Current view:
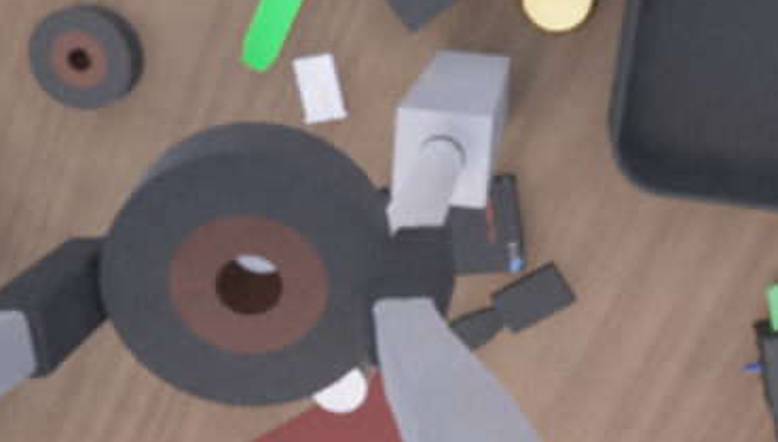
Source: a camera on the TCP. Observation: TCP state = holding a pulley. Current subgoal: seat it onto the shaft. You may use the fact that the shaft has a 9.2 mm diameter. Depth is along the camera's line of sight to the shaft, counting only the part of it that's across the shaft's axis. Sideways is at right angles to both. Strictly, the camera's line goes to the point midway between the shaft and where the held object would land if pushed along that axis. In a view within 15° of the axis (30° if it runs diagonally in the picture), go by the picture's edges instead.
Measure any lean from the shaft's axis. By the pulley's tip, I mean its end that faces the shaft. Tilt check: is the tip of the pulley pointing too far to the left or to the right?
left

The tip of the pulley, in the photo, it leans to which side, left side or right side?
left

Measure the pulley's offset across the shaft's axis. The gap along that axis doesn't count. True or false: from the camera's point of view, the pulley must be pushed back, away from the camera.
True

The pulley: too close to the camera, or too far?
Too close
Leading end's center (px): [262, 244]
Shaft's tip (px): [338, 387]
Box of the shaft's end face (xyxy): [311, 362, 365, 411]
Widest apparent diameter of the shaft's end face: 55 px
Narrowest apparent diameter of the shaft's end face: 48 px
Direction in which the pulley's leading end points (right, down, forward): [-0.13, -0.39, 0.91]
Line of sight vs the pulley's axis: 25°
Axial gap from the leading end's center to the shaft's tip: 4.5 mm
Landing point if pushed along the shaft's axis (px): [270, 235]
